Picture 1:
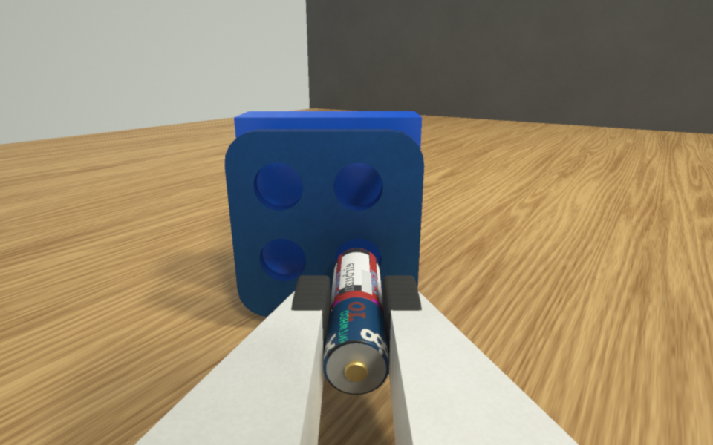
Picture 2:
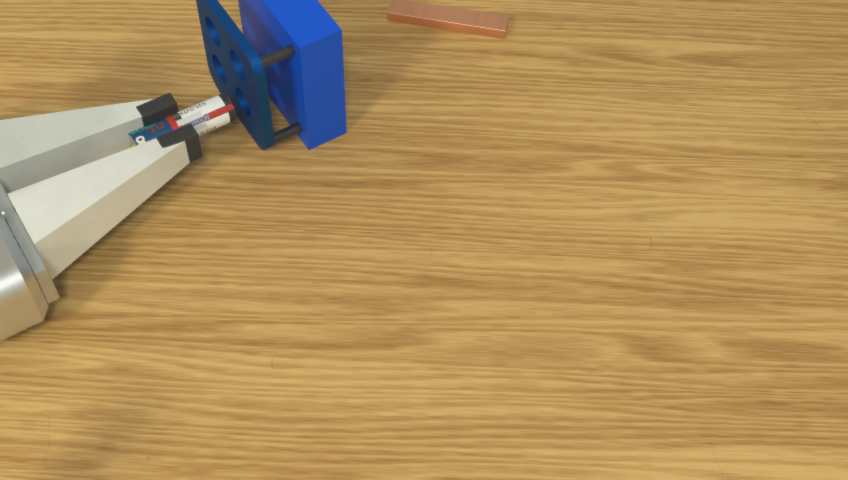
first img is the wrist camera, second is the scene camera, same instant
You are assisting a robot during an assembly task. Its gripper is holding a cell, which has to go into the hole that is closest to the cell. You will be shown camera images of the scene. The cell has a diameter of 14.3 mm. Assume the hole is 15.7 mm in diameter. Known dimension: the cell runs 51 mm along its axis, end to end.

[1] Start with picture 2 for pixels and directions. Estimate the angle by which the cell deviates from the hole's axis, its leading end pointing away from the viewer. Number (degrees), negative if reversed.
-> 0

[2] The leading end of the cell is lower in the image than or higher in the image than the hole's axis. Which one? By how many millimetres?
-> 1 mm higher
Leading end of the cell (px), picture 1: x=356, y=268
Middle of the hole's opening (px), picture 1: x=358, y=260
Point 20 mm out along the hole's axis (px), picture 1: x=358, y=288
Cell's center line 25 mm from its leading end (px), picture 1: x=356, y=308
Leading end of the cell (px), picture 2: x=229, y=106
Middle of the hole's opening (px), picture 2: x=243, y=101
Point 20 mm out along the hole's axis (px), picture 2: x=206, y=117
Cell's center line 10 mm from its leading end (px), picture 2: x=211, y=114
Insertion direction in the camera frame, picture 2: [0.84, -0.43, 0.33]
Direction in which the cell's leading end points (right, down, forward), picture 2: [0.84, -0.43, 0.33]
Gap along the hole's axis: 7 mm
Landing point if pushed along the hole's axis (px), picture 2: x=242, y=100
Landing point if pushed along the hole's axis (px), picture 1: x=356, y=259
